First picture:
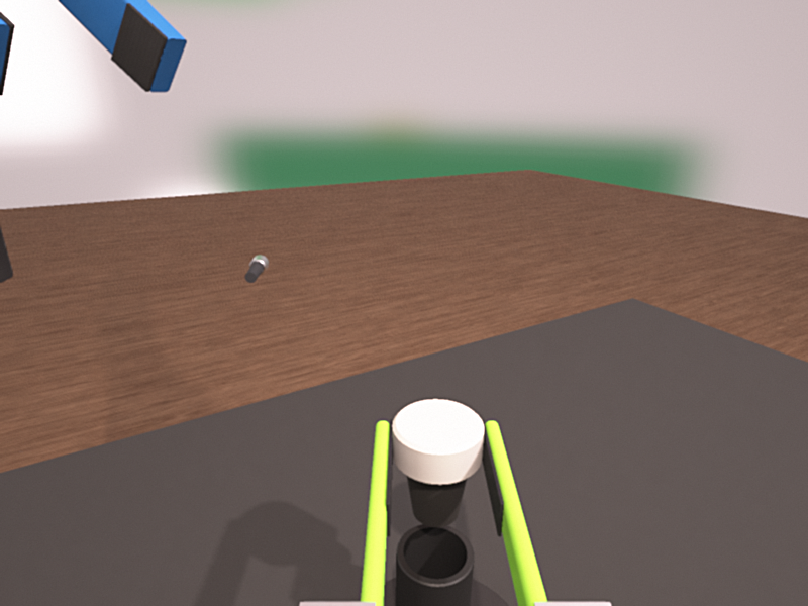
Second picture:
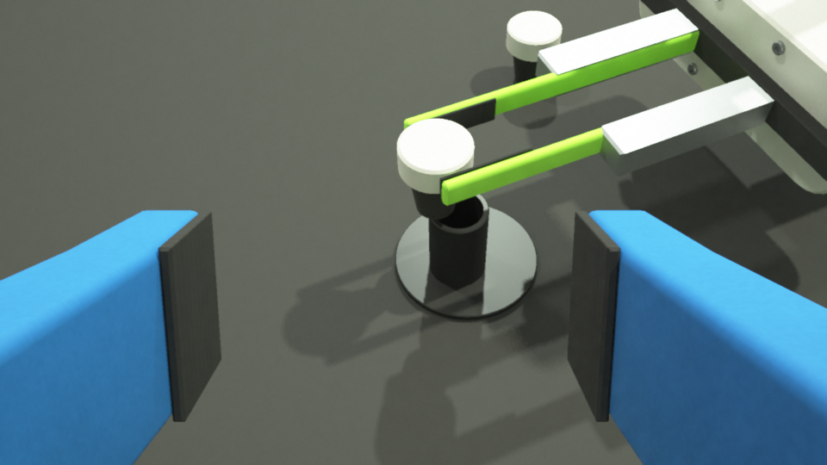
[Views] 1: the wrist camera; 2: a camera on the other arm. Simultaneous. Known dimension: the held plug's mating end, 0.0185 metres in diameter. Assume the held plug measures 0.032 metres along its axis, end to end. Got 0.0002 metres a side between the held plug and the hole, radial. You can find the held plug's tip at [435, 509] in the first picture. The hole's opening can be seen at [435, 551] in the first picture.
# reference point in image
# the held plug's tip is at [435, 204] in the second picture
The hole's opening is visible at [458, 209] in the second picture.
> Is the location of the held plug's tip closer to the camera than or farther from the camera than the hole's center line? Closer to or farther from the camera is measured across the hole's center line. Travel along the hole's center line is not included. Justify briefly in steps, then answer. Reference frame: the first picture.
The first picture: tip at [435, 509], hole at [435, 551]
The second picture: tip at [435, 204], hole at [458, 209]
Let g be the gap along the axis, d the offset away from the first picture's camera, and s the offset to the right in the first picture
s ≈ -0.5 mm
In the first picture it looks 11.6 mm out along the axis: 0.68 g + 0.73 d = 11.6
In the second picture it looks 1.6 mm out along the axis: 0.65 g - 0.28 d + 0.71 s = 1.6
Solving: g = 7.0 mm, d = 9.3 mm
Final answer: Farther
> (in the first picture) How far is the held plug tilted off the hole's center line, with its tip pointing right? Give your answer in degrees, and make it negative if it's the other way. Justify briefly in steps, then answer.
Tip at [435, 509]
30 mm back along its center line: [437, 426]
If it were straight, that would be at [439, 426]
The difference has a component of 1.9 px left
At about 3.52 px/mm, that's 1.9 / 3.52 = 0.5 mm
Its top leans asin(0.5 / 30) = 1° that way, so its tip points right
Final answer: 1
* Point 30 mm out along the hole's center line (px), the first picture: [439, 468]
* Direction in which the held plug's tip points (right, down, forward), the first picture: [0.00, 0.93, 0.37]
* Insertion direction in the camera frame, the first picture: [-0.02, 0.93, 0.37]
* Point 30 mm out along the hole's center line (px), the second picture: [460, 152]
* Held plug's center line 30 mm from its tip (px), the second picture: [435, 146]
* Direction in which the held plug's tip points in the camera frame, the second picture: [0.02, 0.61, 0.79]
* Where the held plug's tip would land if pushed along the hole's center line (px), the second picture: [435, 216]
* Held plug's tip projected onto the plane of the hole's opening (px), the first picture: [434, 527]
